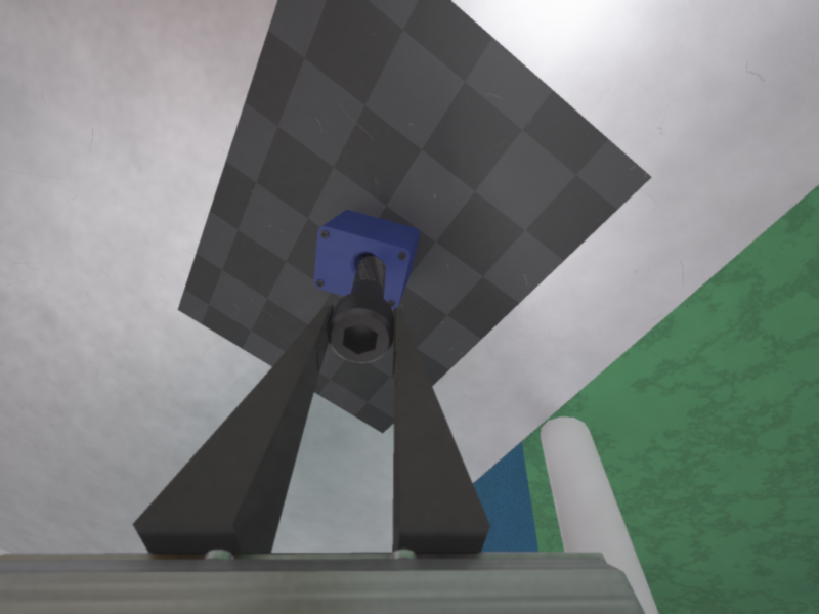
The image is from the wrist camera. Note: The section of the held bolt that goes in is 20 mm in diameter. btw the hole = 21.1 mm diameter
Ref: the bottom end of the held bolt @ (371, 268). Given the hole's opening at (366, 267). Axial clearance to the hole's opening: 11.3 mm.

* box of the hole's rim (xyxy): [353, 253, 380, 280]
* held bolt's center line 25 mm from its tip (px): (369, 283)
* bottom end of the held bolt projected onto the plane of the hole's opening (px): (375, 262)
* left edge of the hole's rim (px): (353, 266)
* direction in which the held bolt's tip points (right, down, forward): [-0.04, -0.48, 0.88]

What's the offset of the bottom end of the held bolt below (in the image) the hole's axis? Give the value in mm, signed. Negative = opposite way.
-3.9

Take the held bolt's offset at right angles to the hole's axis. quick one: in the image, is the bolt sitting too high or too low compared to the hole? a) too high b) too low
a
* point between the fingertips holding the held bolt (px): (363, 316)

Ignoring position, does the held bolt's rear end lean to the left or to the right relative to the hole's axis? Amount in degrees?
12° right

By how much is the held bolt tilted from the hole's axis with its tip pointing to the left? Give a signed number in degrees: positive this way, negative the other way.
12

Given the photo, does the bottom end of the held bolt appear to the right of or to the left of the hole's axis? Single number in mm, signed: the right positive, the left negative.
7.0

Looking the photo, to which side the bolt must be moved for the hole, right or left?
Left
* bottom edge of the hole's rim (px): (367, 280)
